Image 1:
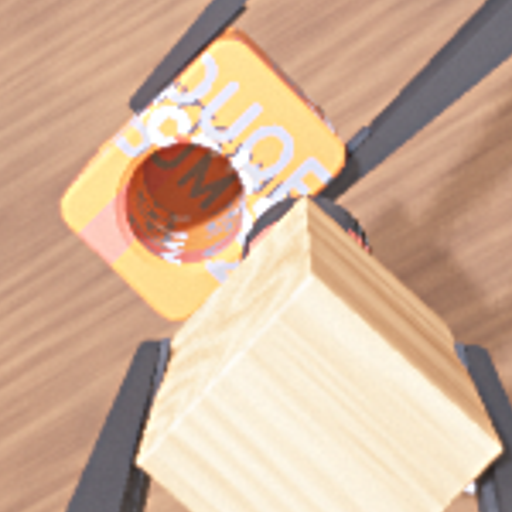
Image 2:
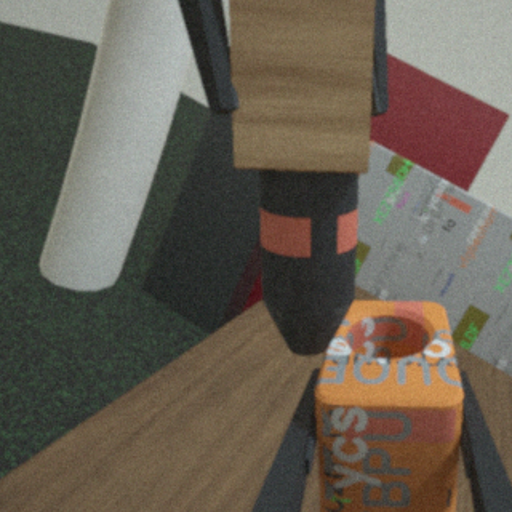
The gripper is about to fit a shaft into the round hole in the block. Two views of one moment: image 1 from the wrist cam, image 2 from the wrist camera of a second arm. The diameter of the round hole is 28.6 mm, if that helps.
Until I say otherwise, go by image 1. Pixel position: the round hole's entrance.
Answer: (185, 205)
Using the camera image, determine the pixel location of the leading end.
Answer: (304, 238)
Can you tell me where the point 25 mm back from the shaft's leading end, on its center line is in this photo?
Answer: (306, 271)
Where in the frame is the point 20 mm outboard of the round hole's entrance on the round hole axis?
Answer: (181, 227)
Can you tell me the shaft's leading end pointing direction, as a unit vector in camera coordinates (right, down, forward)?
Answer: [0.01, -0.03, 1.00]
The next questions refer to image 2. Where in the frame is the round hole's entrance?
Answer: (387, 330)
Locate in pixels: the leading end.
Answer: (309, 344)
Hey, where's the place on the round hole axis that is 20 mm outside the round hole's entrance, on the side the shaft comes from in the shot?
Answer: (388, 276)
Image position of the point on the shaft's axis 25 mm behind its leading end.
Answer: (309, 269)
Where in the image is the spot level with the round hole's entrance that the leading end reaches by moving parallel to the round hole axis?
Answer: (309, 353)
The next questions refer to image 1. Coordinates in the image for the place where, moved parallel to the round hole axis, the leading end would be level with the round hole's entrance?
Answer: (303, 234)
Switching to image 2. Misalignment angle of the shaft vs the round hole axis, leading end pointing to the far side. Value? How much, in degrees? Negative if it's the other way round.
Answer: -2
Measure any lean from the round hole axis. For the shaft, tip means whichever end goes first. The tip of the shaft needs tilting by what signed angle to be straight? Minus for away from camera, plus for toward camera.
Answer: -2°
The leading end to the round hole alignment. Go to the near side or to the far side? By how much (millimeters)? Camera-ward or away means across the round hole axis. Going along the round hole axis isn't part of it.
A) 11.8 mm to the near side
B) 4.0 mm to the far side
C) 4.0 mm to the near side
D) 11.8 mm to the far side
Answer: D
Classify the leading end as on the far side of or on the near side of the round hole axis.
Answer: near side
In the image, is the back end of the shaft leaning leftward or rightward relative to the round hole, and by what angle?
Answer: Rightward, 2°
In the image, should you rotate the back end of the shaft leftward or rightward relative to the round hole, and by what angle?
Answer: Leftward, 2°
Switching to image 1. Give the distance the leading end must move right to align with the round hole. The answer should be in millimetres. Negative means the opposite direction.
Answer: -27.2
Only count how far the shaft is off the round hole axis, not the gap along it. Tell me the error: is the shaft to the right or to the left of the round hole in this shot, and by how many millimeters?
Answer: To the right, 27.2 millimeters
